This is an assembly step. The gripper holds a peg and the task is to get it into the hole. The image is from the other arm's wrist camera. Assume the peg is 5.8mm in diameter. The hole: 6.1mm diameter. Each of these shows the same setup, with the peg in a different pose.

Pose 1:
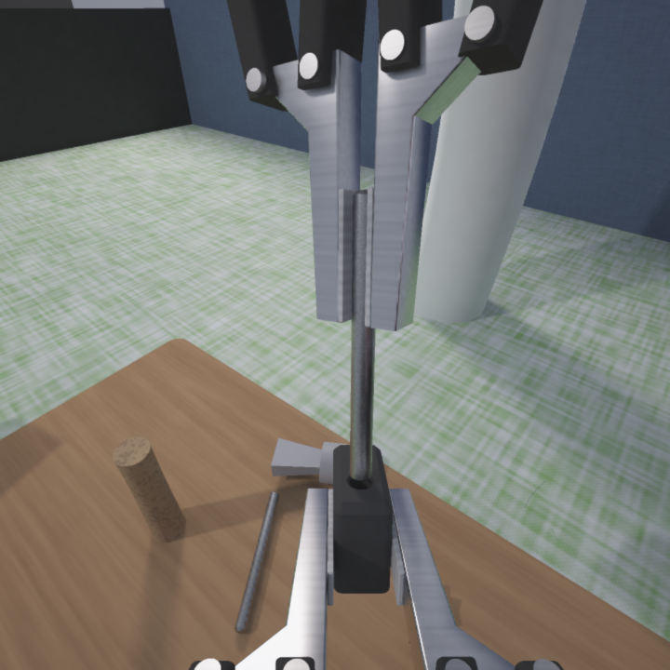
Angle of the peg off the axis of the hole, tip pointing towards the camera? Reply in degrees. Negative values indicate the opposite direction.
0
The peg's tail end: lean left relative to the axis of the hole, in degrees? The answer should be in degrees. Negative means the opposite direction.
0
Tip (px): x=360, y=476

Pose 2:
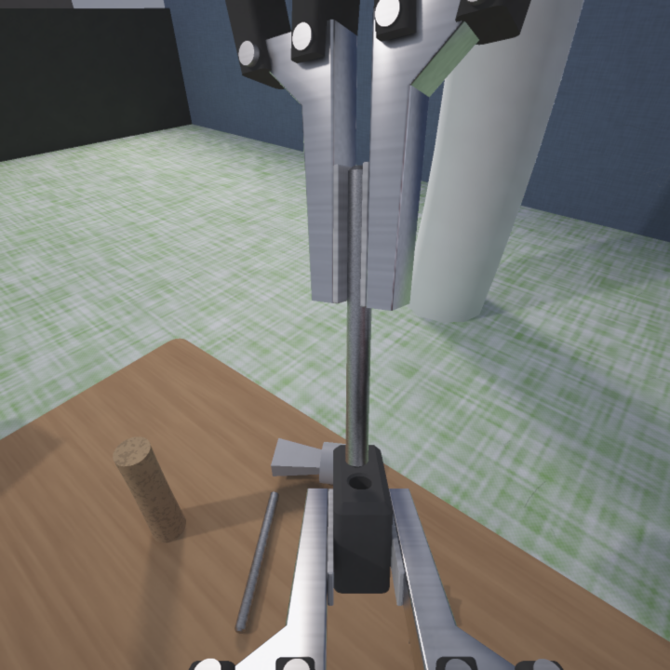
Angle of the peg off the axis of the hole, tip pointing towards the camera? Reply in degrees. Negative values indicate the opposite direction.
0
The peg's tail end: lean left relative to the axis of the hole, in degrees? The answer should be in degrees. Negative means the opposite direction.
0
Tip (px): x=356, y=463

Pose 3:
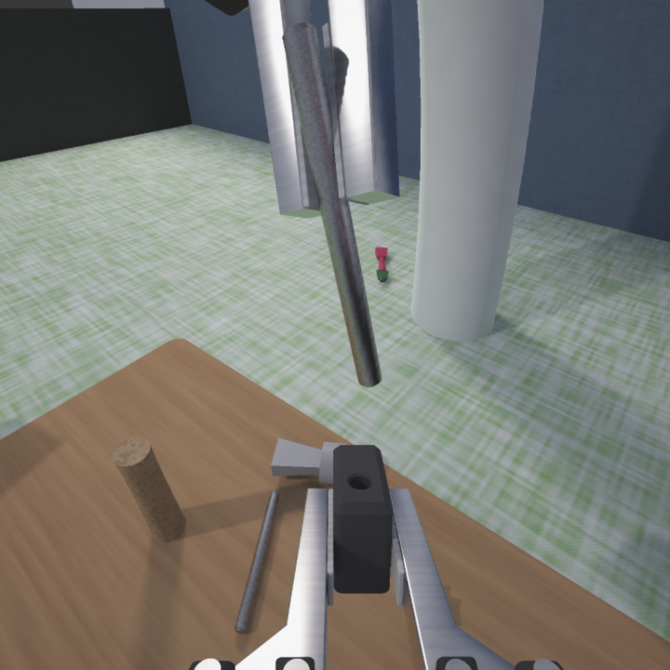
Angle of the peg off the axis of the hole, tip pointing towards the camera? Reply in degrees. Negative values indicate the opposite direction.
-14
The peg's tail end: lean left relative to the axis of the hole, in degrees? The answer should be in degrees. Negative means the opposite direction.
11
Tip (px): x=370, y=382
